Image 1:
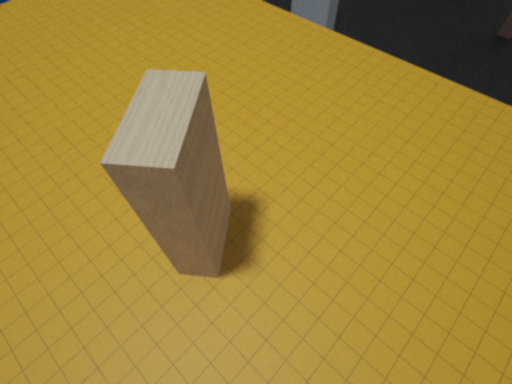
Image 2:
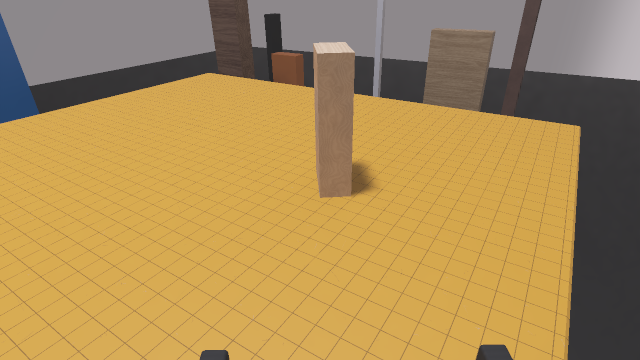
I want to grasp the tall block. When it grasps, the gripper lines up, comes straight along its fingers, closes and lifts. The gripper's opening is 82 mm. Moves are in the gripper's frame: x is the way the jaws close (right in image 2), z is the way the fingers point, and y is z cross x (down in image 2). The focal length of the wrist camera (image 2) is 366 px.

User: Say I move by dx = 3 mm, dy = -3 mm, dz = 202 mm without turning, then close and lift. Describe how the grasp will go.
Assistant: The fingers miss it, and close on air.
